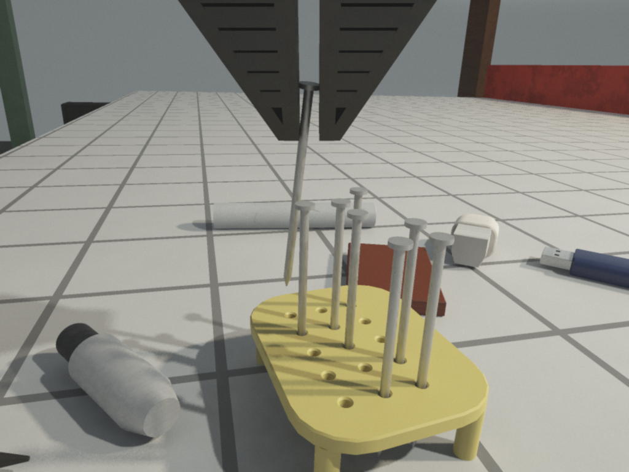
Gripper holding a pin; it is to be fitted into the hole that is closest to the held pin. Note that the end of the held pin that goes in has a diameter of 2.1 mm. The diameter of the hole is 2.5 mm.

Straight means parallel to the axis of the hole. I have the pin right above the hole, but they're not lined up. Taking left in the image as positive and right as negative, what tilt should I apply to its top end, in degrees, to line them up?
5°
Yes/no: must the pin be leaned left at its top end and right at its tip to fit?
yes
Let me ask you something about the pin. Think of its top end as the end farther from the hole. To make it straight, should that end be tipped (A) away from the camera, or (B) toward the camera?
A
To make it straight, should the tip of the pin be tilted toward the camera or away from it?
The tip should be tilted 8° toward the camera.
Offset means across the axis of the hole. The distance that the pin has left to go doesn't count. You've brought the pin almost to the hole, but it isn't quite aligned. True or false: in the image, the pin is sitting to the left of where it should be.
True
